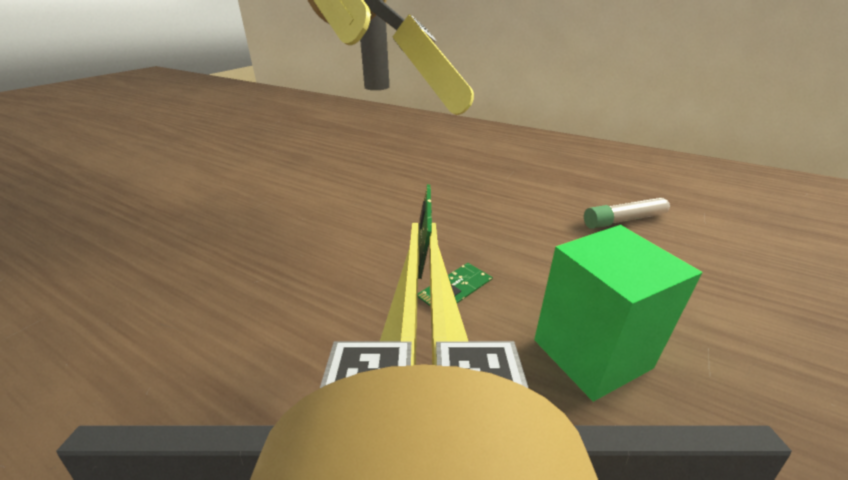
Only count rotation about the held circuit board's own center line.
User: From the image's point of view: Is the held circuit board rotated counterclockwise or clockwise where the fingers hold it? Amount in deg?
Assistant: clockwise, 10°
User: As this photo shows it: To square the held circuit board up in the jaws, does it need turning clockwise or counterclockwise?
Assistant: counterclockwise
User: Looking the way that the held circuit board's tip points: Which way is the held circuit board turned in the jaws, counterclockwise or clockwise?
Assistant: clockwise
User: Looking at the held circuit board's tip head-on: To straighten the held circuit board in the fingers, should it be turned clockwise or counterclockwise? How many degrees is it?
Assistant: clockwise, 10°
